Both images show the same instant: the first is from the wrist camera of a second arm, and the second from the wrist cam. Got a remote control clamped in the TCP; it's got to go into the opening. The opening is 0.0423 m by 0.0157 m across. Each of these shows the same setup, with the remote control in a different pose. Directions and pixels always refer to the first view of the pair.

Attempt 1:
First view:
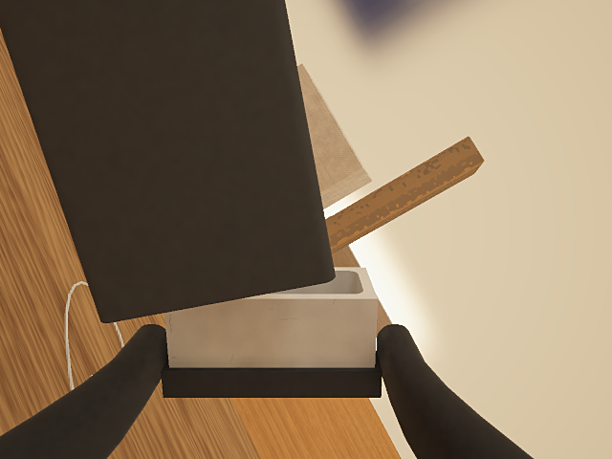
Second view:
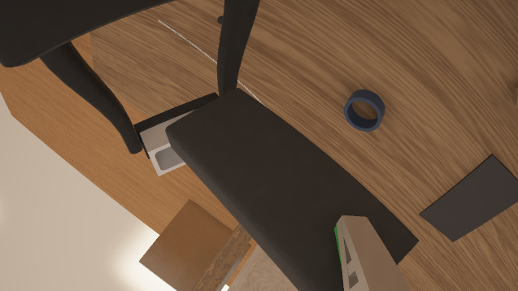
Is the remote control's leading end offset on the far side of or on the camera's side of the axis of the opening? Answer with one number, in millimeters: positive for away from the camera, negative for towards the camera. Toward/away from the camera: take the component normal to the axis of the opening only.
-24
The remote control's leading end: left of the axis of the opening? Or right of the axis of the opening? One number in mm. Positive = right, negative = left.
-11
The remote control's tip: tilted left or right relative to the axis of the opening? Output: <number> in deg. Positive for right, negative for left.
11
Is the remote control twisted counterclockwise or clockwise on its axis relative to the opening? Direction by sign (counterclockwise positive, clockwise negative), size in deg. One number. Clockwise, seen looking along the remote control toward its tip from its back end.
1
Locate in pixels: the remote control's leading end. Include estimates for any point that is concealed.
(222, 286)
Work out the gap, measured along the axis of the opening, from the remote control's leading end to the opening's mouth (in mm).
9

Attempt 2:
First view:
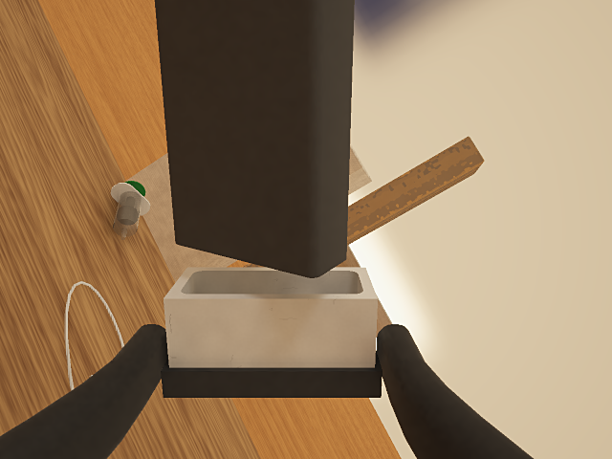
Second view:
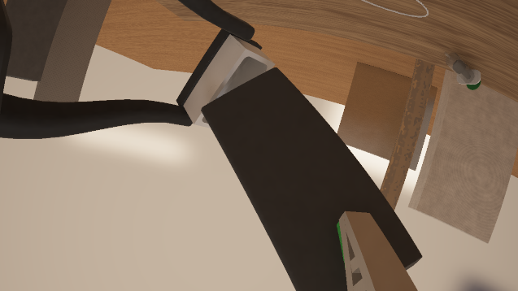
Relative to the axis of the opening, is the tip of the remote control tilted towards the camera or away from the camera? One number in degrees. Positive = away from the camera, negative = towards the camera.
2
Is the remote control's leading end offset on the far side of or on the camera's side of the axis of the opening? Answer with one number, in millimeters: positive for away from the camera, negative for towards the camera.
-1
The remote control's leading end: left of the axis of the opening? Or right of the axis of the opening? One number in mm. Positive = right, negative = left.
-4
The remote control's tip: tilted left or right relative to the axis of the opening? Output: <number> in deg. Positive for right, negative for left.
0
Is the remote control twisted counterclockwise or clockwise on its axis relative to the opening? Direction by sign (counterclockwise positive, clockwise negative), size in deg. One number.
-33
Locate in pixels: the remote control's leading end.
(256, 250)
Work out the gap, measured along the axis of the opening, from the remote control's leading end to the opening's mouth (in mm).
8

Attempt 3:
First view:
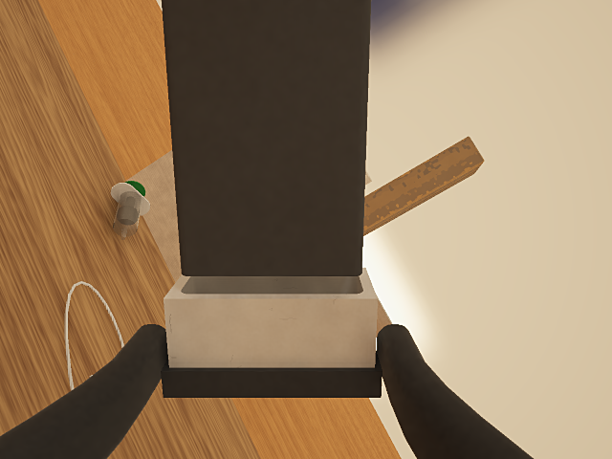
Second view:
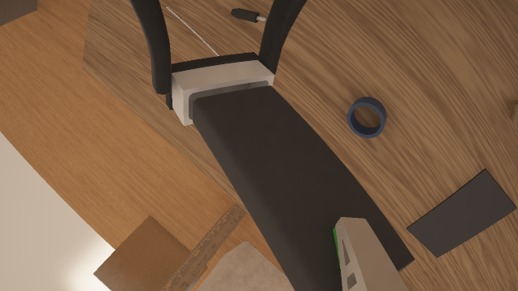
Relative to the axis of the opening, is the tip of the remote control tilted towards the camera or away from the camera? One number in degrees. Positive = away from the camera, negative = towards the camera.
0
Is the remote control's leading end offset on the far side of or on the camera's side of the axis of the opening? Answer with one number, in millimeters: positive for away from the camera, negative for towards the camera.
0
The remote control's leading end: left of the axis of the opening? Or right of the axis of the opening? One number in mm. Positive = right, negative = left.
0
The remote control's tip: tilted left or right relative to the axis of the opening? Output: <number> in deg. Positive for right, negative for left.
0
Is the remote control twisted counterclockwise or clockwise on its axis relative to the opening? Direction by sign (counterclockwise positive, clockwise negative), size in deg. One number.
0
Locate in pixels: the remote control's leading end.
(273, 265)
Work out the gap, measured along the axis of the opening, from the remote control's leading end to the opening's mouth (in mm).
4
